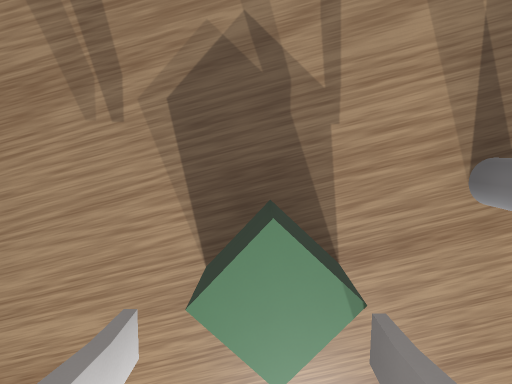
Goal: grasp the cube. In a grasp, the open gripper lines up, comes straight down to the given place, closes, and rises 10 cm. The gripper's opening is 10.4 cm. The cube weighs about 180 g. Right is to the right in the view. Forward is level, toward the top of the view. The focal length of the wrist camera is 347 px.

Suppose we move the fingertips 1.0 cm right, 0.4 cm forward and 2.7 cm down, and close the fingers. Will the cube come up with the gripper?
Yes

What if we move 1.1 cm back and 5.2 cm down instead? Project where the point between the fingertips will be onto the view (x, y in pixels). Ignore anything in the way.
(255, 307)
